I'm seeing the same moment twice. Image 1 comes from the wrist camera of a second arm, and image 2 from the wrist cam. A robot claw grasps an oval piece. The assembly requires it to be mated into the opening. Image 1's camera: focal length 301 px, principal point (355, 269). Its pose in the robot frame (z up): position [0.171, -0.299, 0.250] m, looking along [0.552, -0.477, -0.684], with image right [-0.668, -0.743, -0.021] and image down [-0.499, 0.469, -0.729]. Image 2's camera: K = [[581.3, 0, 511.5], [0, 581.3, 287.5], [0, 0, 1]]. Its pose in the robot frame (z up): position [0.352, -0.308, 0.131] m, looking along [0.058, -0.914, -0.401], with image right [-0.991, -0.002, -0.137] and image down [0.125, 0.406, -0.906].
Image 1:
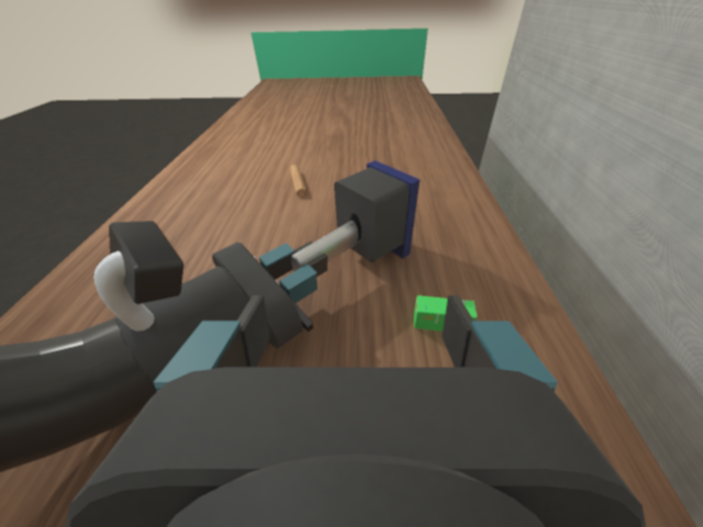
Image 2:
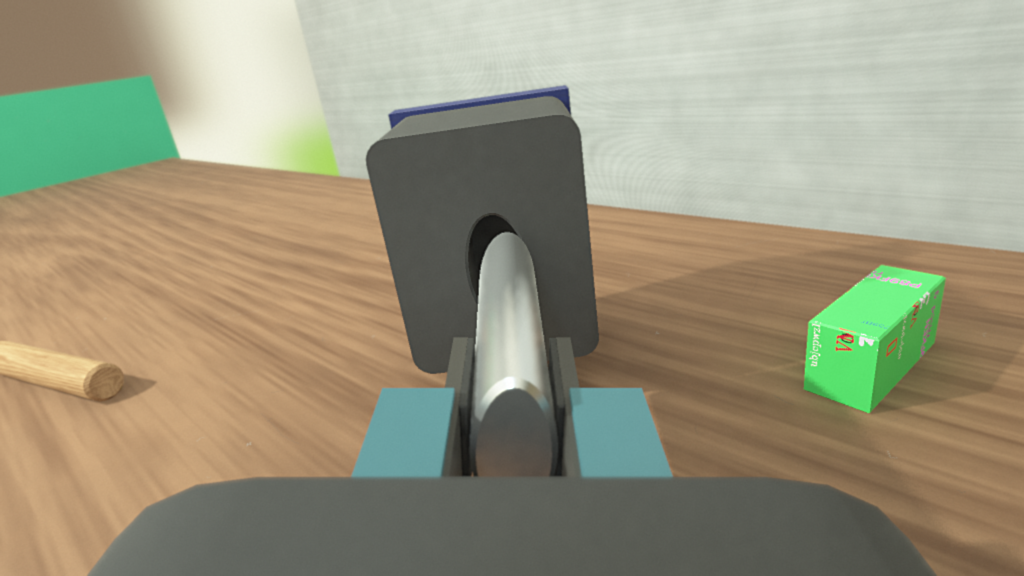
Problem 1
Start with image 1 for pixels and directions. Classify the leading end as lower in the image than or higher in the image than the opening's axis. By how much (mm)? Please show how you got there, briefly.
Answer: Leading end at (353, 233), opening at (355, 228)
Gap along the axis ≈ 4.9 mm
Pushed straight in, it lands at (356, 231)
Its miss has a component of 3.2 px down in the image
Scale that way ≈ 0.97 px/mm
Offset = 3.2 / 0.97 = 3.3 mm
Answer: lower, 3.3 mm
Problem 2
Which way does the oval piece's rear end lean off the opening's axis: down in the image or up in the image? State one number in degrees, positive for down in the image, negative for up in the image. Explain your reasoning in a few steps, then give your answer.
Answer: Leading end at (353, 233)
50 mm back along its center line: (315, 256)
If it were straight, that would be at (314, 254)
The difference has a component of 2.3 px down in the image
At about 1.06 px/mm, that's 2.3 / 1.06 = 2.2 mm
Its rear end leans asin(2.2 / 50) = 3° that way, so its leading end points up in the image
Answer: 3
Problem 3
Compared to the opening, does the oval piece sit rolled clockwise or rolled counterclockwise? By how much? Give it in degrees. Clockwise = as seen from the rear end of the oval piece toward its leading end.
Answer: clockwise, 8°
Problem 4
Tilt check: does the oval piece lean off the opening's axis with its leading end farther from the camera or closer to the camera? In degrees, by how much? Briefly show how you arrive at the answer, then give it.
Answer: If it were straight, the oval piece would be seen about 58° from end-on
It's seen about 59° from end-on
Its rear end leans 59 - 58 = 1° farther from the camera, so its leading end points closer to the camera
Answer: closer, 1°
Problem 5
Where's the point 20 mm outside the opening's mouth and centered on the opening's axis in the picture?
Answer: (340, 236)
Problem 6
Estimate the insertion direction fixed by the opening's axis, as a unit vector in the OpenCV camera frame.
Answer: [0.74, -0.47, 0.48]
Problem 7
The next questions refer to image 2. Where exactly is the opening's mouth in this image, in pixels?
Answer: (498, 271)
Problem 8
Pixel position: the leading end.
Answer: (507, 284)
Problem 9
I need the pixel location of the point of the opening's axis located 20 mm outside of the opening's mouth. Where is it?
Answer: (496, 300)
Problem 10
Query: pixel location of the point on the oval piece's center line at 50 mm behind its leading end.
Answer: (511, 385)
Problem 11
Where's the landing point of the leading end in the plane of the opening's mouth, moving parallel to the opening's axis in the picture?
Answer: (507, 277)
